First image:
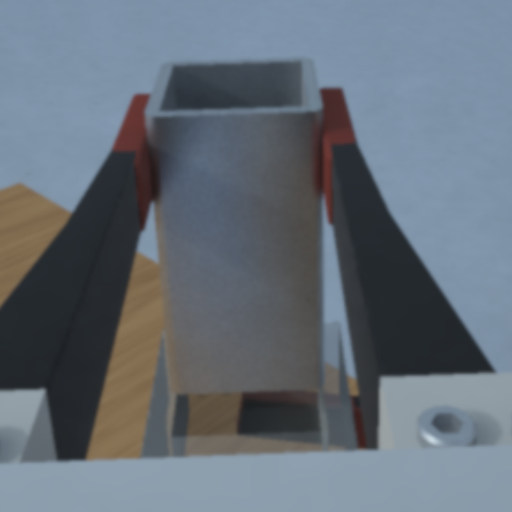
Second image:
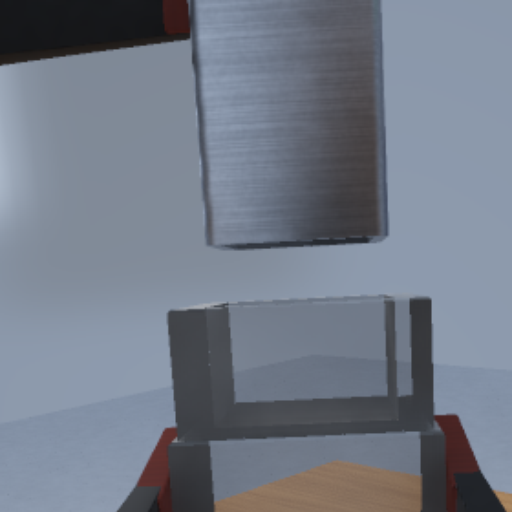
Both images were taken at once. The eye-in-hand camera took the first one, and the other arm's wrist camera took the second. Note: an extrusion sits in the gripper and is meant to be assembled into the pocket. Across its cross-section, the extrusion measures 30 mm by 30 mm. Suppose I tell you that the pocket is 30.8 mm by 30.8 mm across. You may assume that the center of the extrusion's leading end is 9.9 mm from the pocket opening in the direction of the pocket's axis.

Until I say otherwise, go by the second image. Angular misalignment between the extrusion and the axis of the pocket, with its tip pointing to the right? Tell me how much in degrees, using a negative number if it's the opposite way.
0
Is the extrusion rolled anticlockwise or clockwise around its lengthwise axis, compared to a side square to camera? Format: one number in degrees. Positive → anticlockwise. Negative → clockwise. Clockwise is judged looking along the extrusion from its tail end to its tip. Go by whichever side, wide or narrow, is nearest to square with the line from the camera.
-2
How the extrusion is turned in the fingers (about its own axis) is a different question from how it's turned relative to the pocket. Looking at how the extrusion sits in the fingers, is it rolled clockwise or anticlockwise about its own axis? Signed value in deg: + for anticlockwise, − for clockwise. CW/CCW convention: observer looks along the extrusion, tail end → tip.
0
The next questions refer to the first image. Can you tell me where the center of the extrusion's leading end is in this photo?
[248, 343]
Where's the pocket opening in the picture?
[250, 382]
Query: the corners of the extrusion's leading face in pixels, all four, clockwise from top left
[182, 305], [315, 300], [325, 389], [169, 394]
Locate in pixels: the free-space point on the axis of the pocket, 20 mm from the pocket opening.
[246, 302]
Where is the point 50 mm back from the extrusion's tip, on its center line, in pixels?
[237, 120]
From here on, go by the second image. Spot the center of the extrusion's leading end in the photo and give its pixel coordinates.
[300, 243]
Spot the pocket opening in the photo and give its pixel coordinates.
[303, 300]
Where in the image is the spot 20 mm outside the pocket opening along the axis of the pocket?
[296, 184]
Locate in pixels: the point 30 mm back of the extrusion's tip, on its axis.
[290, 63]
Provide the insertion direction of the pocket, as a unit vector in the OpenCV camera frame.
[0.05, 0.98, 0.20]
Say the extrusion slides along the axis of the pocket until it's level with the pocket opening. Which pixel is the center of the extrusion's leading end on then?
[303, 300]
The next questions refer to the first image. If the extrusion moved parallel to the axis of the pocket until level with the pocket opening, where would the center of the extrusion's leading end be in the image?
[250, 382]
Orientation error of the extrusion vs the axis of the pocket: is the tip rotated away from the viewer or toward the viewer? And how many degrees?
0°
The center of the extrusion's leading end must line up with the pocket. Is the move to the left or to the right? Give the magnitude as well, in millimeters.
0 mm
